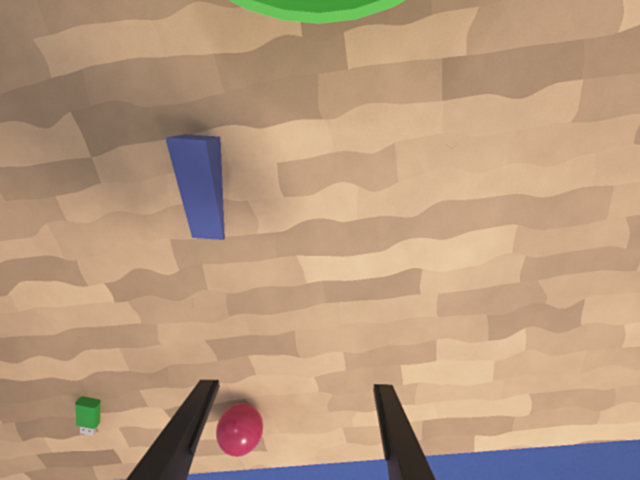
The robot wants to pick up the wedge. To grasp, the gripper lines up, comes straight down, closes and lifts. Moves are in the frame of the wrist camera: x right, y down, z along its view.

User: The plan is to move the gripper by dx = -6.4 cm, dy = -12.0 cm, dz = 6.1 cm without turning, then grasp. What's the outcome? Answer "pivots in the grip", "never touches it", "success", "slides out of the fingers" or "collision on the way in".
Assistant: success

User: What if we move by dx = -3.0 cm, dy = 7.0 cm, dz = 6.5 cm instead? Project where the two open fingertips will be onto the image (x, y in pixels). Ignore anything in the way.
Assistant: [203, 449] and [307, 452]

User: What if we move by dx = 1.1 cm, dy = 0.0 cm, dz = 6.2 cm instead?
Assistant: [268, 338] and [374, 341]
